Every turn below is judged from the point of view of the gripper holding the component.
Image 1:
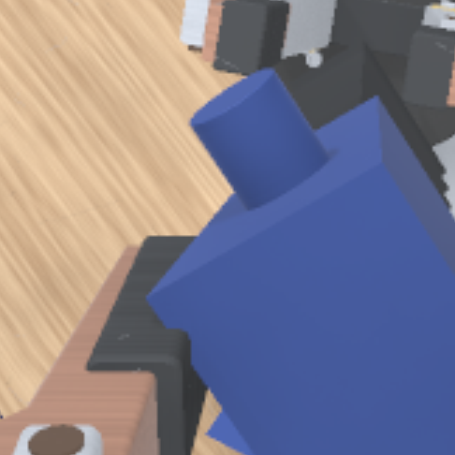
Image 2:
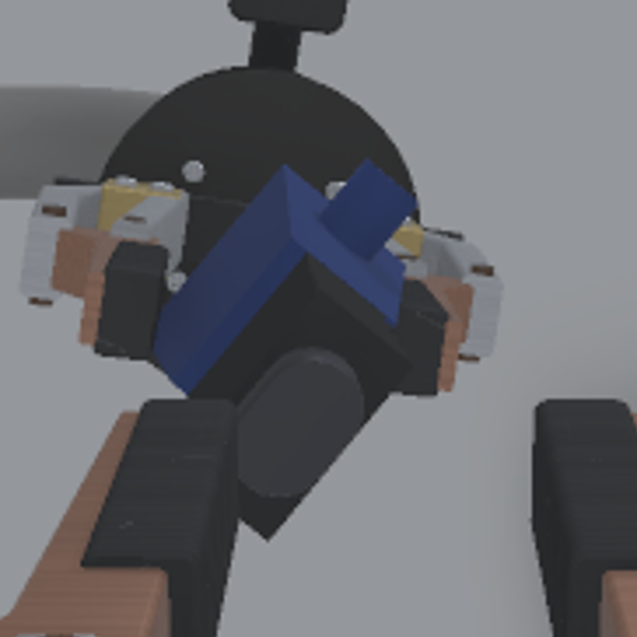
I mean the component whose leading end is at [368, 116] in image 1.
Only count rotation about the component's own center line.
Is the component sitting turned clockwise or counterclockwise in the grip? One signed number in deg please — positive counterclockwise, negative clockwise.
31

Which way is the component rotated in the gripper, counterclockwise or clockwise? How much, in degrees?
counterclockwise, 31 degrees
